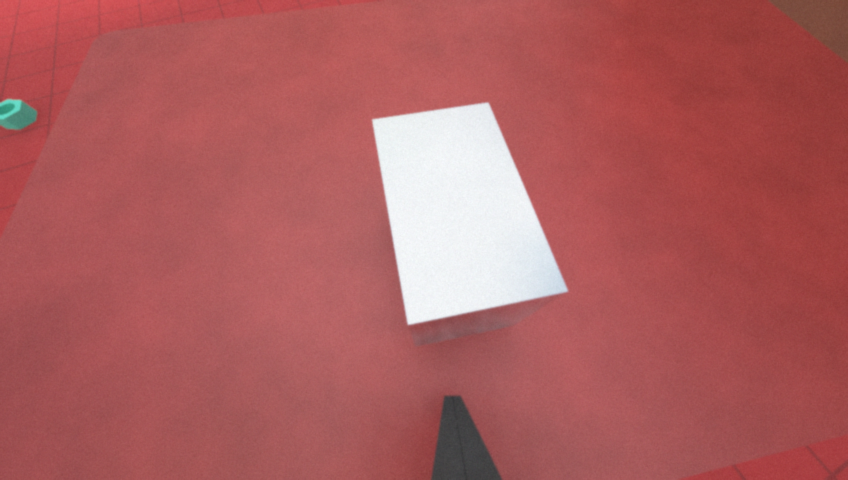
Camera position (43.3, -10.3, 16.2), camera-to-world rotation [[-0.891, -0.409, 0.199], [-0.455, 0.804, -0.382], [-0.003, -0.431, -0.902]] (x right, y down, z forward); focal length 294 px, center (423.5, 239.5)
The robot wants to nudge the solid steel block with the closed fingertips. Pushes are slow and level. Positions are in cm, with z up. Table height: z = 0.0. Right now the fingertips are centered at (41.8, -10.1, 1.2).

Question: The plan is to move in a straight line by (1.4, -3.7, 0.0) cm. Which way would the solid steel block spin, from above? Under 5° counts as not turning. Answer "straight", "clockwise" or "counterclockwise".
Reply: straight

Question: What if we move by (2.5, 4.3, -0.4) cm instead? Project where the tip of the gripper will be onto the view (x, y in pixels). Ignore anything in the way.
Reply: (353, 473)

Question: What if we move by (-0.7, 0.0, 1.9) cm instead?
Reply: (472, 414)

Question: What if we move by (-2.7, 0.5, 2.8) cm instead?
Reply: (526, 465)
